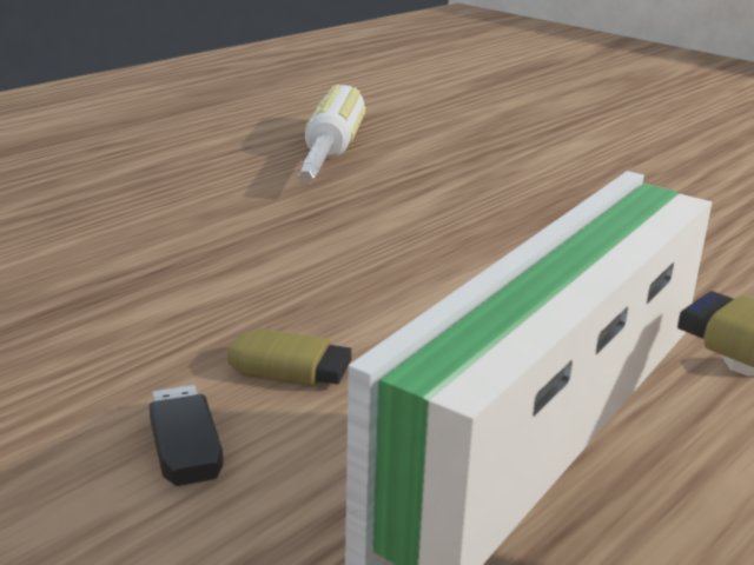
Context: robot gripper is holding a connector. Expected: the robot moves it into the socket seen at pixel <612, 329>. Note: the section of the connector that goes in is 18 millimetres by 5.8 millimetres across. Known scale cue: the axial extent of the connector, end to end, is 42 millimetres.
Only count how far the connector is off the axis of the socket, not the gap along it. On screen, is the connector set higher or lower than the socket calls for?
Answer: higher
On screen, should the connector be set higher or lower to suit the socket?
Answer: lower
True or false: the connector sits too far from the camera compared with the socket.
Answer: True
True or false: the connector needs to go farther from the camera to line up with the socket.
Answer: False
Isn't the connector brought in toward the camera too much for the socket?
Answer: No
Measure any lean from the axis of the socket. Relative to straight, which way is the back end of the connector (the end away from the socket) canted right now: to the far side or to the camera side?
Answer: Camera side
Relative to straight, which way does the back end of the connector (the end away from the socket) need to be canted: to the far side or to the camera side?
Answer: Far side
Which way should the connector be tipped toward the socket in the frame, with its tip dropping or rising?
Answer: dropping
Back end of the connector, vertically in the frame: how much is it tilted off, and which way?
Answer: 4°, down
